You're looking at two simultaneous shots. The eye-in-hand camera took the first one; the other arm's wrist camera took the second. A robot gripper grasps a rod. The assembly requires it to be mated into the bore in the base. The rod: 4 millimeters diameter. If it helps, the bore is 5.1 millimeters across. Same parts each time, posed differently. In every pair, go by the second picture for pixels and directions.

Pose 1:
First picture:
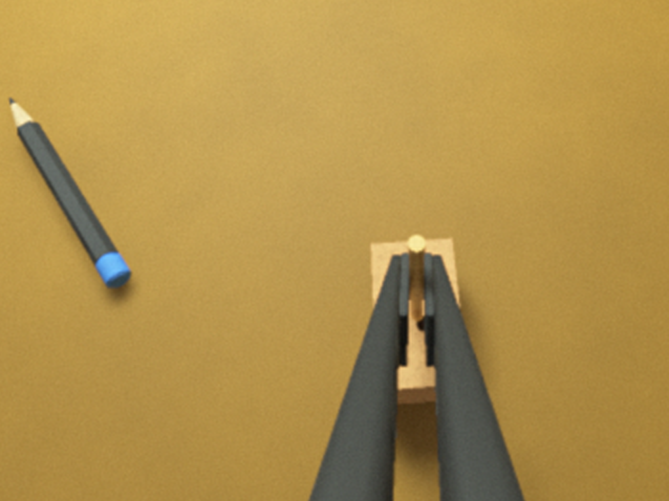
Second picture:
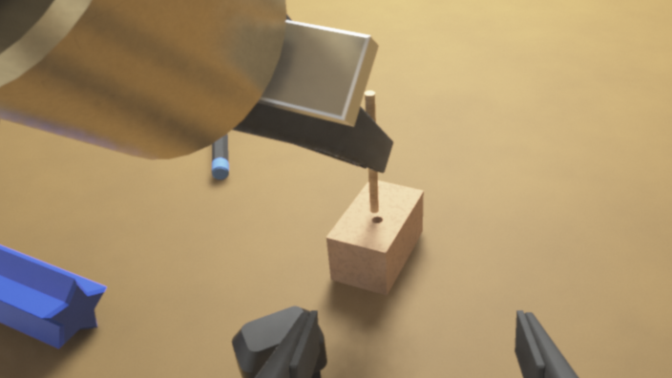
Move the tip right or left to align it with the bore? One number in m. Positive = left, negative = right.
-0.001
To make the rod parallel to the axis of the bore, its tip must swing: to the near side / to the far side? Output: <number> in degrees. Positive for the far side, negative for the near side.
0
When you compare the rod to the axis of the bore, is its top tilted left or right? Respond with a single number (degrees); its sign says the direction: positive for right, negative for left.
0
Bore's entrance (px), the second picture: (377, 219)
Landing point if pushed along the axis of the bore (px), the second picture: (374, 215)

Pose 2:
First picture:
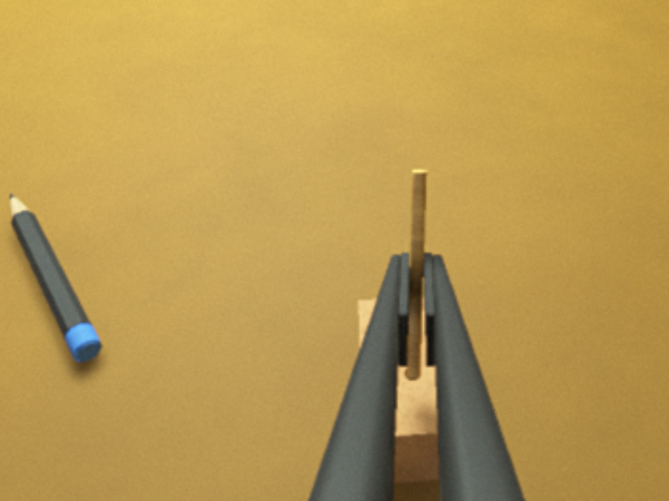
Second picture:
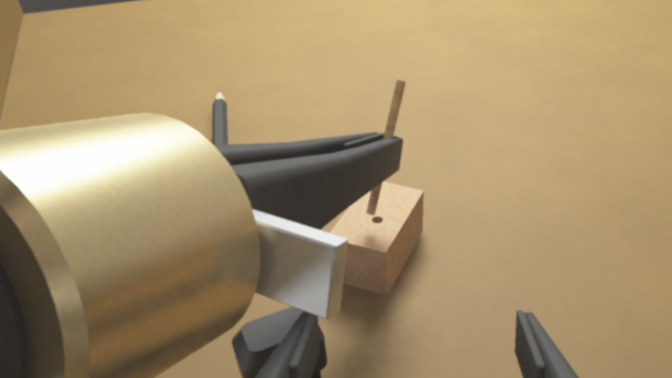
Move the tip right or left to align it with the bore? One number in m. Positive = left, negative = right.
-0.003
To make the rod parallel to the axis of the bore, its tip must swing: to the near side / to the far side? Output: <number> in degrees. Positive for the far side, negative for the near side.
26
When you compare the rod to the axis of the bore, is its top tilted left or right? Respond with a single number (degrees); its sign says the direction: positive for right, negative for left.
15
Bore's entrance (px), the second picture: (377, 219)
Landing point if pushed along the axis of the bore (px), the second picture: (371, 227)

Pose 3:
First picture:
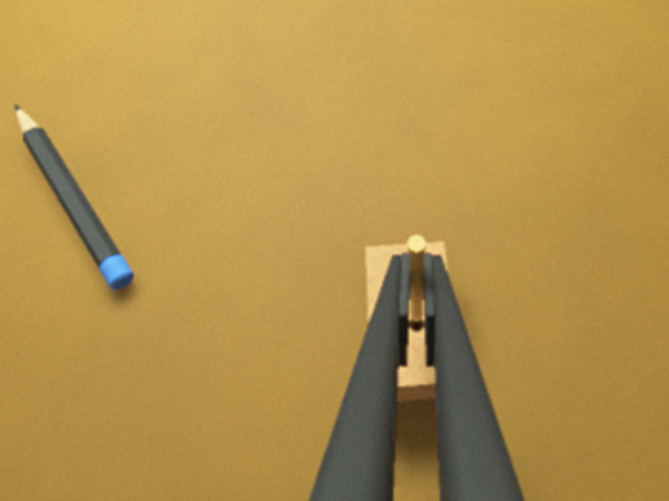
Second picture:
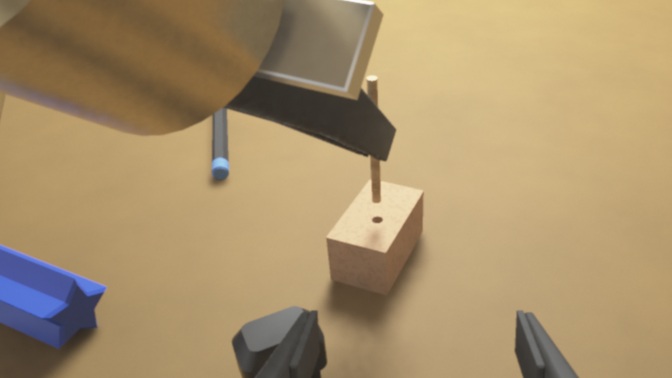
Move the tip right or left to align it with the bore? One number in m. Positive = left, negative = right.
0.000
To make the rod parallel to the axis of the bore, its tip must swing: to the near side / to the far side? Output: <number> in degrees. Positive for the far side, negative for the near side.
0
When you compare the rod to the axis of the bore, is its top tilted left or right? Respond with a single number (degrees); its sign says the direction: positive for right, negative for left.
0
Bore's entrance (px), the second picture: (377, 219)
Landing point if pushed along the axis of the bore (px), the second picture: (377, 219)

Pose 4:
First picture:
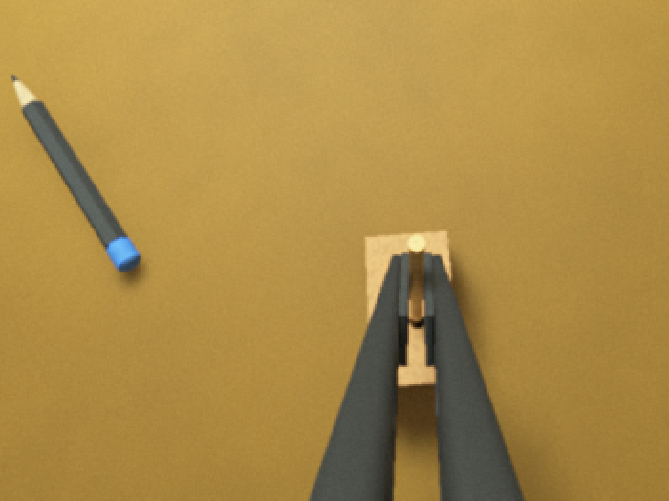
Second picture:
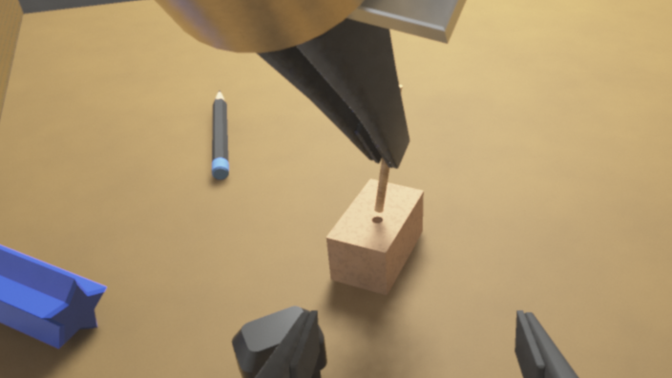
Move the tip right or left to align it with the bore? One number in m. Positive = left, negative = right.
0.001
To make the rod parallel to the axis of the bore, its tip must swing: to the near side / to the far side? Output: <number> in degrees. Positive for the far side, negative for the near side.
8
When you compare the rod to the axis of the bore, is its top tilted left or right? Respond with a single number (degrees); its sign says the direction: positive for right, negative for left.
9
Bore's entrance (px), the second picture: (377, 219)
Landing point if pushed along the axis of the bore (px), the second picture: (379, 218)

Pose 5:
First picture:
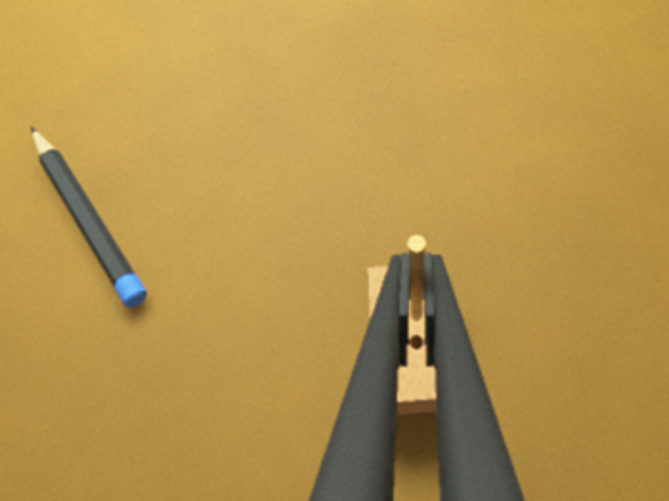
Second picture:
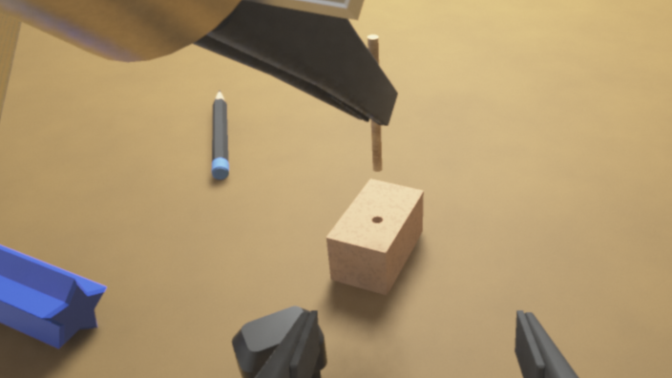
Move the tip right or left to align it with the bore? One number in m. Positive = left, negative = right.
0.001
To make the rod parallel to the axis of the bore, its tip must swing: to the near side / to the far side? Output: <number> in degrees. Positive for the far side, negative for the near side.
0
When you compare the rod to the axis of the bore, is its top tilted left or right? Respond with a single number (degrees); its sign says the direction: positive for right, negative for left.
0
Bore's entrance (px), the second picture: (377, 219)
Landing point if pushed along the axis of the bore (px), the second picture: (379, 217)
